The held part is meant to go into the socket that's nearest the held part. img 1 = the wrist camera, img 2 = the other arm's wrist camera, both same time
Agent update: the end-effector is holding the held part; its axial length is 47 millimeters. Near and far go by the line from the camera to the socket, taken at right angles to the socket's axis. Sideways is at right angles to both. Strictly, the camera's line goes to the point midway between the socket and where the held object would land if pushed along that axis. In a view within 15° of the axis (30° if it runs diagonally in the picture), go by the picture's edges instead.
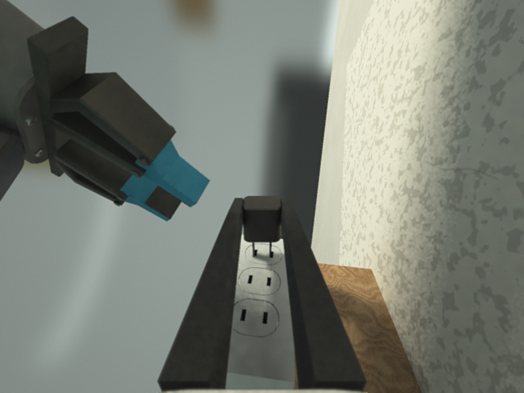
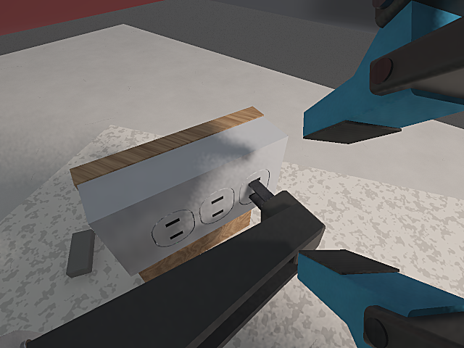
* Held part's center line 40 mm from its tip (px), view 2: [300, 236]
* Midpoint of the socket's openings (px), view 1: [263, 253]
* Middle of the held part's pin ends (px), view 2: [252, 188]
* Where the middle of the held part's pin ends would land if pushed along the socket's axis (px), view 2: [252, 188]
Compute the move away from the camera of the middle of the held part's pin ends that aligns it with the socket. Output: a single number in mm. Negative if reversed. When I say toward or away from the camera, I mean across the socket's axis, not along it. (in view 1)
+1.8
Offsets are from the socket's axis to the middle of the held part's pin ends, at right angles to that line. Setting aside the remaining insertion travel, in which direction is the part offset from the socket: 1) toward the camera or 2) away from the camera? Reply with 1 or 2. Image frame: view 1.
1
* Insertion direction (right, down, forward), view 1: [-0.05, 0.88, 0.48]
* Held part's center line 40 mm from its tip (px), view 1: [262, 210]
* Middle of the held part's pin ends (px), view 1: [262, 254]
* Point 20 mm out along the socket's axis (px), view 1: [264, 233]
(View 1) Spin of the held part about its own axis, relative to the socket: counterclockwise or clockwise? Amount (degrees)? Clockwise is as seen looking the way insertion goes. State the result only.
Counterclockwise, 6°
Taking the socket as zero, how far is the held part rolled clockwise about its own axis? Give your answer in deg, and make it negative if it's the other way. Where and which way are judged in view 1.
-6
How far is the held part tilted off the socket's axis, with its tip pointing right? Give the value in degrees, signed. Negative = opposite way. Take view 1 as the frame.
+3
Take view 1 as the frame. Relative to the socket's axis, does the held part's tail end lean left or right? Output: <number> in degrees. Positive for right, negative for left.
-3
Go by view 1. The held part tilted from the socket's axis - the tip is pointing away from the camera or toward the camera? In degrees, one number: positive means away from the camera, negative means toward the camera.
0
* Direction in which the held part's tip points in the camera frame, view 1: [0.00, 0.88, 0.47]
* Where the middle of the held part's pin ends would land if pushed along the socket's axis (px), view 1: [261, 255]
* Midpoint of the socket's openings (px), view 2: [254, 187]
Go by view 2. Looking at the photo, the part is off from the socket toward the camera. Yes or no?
Yes
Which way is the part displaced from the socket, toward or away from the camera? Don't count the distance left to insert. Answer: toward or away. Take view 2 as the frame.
toward
